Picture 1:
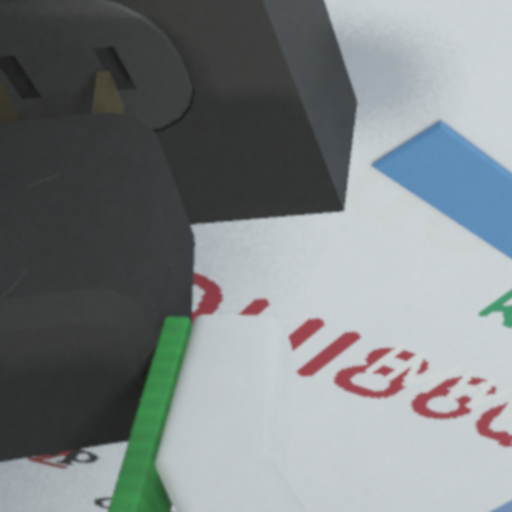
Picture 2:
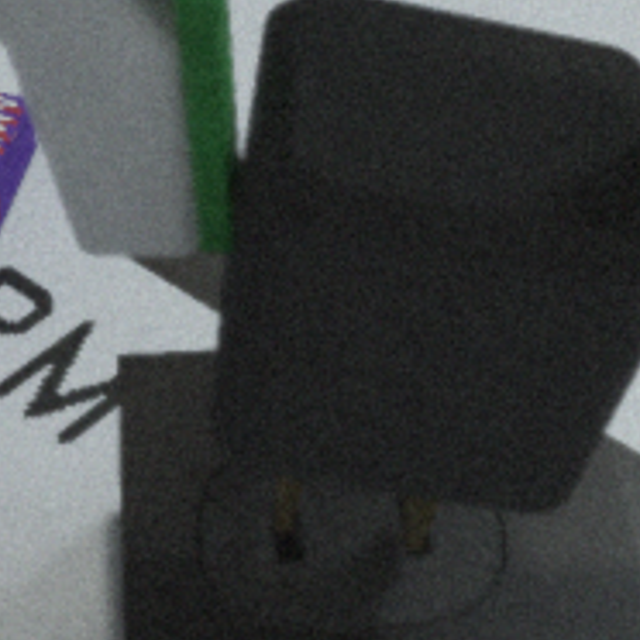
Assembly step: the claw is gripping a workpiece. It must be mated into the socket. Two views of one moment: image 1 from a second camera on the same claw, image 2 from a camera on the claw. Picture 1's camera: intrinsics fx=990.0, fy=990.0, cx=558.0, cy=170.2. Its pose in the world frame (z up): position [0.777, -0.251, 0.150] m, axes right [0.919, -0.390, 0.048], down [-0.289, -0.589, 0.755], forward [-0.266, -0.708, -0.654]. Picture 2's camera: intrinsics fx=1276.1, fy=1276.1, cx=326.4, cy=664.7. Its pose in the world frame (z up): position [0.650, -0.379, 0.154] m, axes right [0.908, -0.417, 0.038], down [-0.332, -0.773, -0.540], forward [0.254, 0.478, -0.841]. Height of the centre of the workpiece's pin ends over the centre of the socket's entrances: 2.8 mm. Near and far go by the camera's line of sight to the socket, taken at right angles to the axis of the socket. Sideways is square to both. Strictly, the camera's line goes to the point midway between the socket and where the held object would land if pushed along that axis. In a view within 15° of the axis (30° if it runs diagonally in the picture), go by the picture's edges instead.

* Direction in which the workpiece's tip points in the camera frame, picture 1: [-0.21, -0.73, 0.65]
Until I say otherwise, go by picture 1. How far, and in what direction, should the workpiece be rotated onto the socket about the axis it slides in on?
7 degrees counterclockwise
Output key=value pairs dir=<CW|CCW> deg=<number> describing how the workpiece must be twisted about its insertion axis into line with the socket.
dir=CCW deg=7
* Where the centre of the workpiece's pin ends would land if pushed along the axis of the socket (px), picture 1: (64, 78)
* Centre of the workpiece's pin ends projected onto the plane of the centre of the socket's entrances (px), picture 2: (346, 536)
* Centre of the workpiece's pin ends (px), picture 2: (347, 518)
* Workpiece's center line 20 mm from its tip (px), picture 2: (397, 367)
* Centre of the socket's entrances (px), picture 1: (66, 73)
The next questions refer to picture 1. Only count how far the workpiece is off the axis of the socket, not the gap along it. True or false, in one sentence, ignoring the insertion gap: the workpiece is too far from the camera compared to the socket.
True, it is too far from the camera.
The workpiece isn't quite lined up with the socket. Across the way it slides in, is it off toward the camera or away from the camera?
away
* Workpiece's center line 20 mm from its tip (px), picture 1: (37, 212)
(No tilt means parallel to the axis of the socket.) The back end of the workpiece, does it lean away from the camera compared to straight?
No
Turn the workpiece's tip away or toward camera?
toward
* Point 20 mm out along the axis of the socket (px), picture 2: (363, 383)
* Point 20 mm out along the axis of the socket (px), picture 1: (18, 193)
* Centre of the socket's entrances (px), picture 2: (351, 529)
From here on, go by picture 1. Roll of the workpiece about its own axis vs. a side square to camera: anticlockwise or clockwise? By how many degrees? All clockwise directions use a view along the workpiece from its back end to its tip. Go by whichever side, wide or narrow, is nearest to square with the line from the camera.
24° anticlockwise
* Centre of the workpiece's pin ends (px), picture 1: (58, 93)
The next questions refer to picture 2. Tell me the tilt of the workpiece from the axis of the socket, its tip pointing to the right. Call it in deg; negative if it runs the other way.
-9
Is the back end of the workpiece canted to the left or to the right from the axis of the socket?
Right
